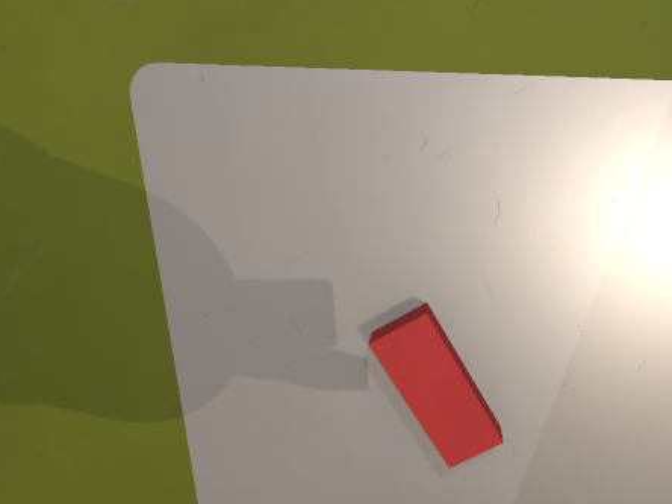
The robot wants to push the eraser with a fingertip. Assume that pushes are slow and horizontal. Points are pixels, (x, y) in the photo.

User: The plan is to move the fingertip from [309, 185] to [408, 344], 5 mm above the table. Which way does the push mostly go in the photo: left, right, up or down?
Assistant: down

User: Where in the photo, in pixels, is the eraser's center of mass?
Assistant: [438, 388]

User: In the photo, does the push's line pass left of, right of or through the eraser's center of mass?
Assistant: Through it

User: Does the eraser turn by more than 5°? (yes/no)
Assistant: no
